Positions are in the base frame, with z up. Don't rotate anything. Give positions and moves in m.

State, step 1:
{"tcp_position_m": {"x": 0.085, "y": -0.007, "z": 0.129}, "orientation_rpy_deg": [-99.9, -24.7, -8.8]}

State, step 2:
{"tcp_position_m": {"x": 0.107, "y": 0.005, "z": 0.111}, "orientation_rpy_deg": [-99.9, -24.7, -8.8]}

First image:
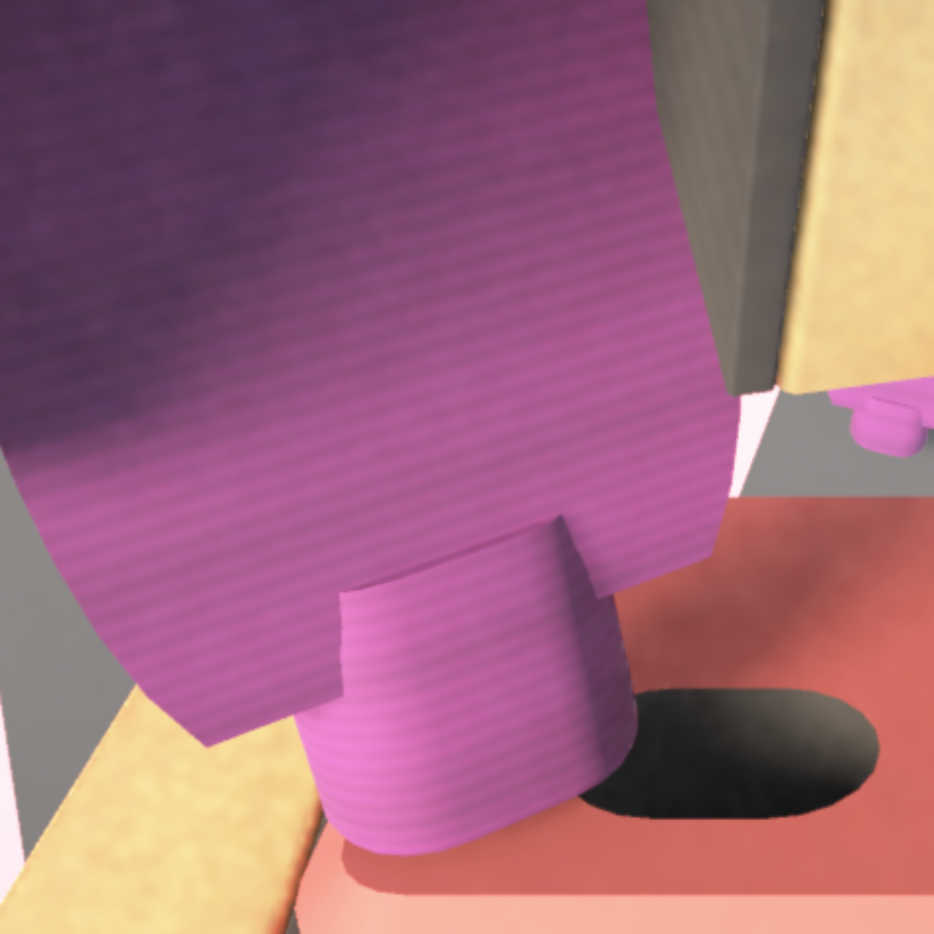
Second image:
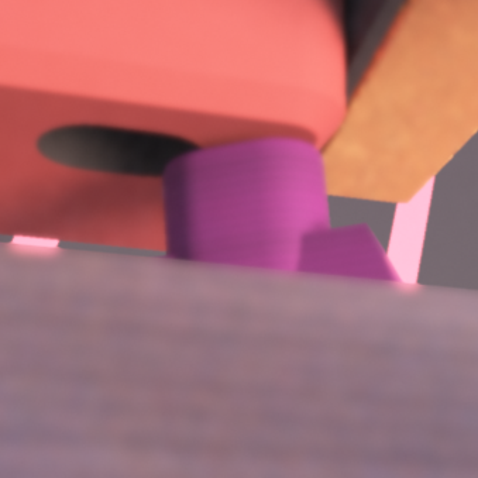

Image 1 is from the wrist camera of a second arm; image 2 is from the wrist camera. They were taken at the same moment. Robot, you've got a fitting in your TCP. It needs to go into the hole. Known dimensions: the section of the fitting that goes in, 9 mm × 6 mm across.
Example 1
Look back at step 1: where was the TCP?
{"x": 0.085, "y": -0.007, "z": 0.129}
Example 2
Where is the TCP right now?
{"x": 0.107, "y": 0.005, "z": 0.111}
